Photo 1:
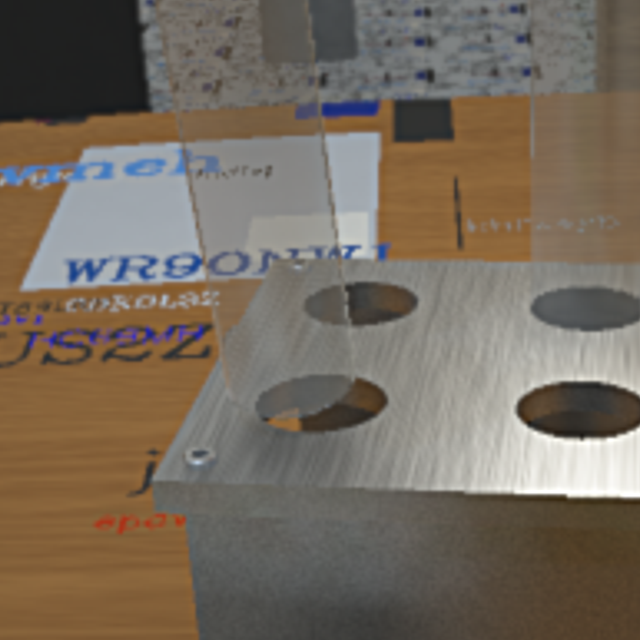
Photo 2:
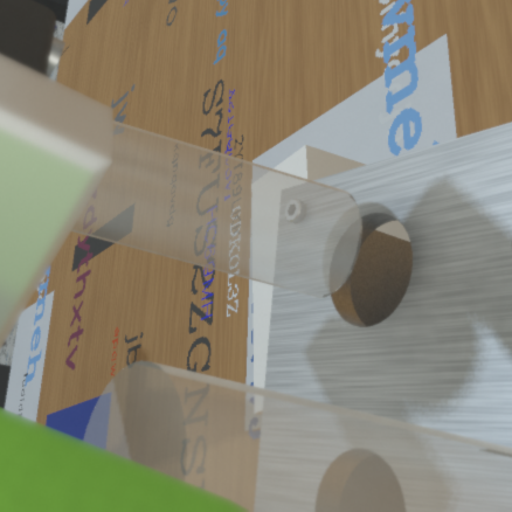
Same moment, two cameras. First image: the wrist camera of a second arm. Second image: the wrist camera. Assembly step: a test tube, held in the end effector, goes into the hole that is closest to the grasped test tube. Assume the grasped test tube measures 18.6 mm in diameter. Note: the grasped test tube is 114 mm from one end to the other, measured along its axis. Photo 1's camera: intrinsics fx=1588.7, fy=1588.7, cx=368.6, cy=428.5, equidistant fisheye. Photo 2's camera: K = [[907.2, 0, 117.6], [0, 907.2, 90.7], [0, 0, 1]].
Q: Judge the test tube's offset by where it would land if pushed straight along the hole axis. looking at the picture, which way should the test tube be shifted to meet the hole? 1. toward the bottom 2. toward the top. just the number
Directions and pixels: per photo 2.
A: 1
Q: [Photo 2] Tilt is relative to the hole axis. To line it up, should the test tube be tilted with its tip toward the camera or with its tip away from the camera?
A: Tilt it 11° with its tip away from the camera.
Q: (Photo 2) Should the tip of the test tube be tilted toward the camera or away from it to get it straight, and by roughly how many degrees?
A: Away from the camera, 11°
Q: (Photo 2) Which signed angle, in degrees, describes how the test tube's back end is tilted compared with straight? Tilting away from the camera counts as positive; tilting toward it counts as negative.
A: +11°
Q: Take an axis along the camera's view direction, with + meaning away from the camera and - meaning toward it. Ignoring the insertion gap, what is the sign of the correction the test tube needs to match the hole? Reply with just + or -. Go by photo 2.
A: -
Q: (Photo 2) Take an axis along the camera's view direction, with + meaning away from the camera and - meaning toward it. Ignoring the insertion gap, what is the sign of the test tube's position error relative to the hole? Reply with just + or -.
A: +
